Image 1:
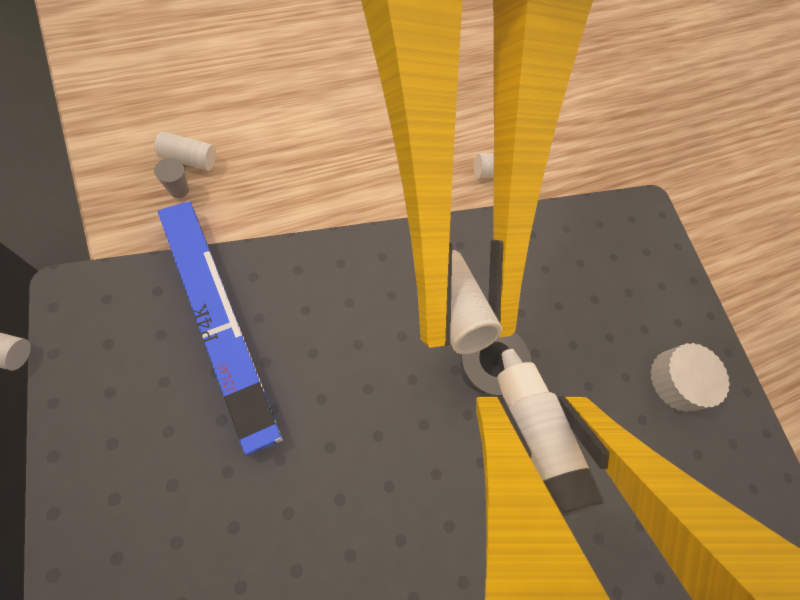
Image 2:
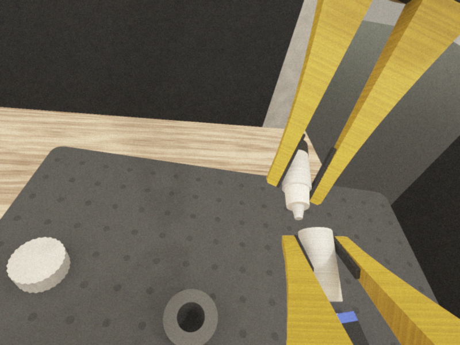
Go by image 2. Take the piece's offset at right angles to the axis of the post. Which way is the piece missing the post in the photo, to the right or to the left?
It's missing it to the right.
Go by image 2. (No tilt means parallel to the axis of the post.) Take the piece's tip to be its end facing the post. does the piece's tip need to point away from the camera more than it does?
yes
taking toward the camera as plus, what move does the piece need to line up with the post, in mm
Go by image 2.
+3 mm
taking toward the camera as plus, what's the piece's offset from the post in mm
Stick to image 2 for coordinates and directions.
-3 mm
